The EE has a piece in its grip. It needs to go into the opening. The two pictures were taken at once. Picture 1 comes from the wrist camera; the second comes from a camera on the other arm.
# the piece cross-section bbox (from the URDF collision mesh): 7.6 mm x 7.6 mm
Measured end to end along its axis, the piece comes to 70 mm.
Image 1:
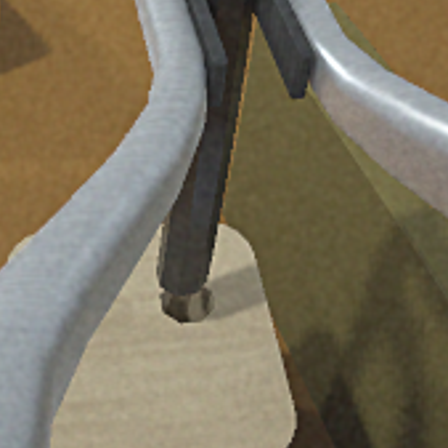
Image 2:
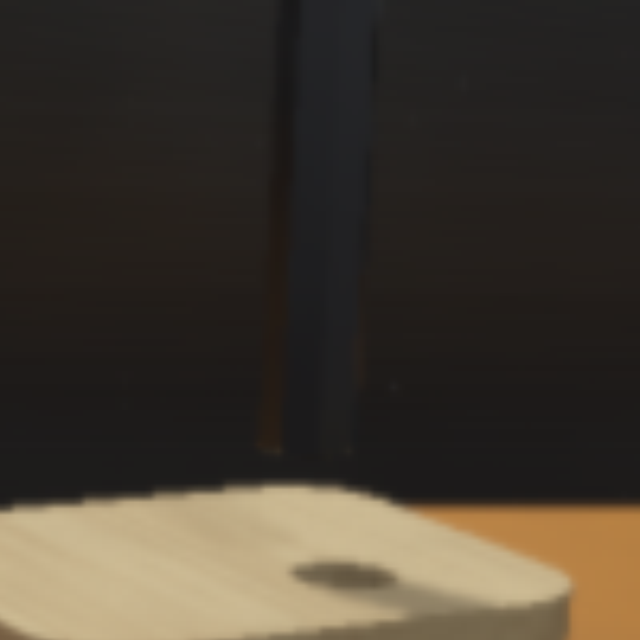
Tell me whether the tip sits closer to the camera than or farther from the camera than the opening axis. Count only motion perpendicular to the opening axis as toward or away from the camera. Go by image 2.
farther
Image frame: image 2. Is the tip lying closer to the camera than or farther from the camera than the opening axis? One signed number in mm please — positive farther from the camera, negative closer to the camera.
1
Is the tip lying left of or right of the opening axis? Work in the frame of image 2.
left
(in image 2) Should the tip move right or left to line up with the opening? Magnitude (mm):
right, 4 mm
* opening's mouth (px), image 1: (187, 301)
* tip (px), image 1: (181, 277)
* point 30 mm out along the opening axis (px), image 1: (211, 179)
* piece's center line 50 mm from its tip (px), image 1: (218, 22)
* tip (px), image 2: (308, 447)
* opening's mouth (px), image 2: (344, 574)
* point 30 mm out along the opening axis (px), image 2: (365, 210)
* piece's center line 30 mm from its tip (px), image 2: (325, 74)
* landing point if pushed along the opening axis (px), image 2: (301, 569)
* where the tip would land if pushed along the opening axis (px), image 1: (174, 314)
